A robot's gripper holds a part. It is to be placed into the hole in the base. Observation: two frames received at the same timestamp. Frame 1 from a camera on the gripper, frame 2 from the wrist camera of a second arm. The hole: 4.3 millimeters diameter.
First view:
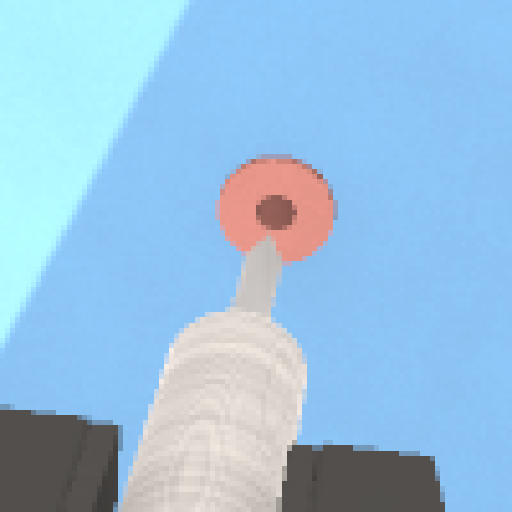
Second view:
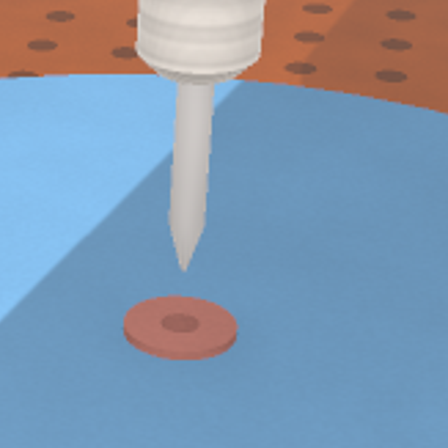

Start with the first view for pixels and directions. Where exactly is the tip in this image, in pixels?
[269, 236]
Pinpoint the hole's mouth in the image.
[275, 212]
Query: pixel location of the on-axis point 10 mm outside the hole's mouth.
[265, 257]
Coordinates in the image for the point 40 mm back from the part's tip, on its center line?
[213, 467]
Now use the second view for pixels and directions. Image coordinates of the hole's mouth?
[180, 323]
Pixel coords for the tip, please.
[183, 270]
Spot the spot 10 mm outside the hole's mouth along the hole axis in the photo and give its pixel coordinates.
[185, 243]
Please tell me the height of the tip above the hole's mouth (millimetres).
6.5 mm
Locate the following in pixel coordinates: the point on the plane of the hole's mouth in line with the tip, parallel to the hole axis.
[180, 320]
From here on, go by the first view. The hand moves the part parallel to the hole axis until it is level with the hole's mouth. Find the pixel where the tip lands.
[276, 207]
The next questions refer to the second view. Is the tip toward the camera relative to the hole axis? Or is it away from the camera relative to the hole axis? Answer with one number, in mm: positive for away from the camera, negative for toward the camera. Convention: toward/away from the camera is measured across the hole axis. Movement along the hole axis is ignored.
0.6
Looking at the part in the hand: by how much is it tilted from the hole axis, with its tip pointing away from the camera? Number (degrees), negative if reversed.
0
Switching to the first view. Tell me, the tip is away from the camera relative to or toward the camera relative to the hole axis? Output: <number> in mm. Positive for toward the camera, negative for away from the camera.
0.6
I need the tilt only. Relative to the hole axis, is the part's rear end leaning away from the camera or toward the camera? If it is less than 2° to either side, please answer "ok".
ok
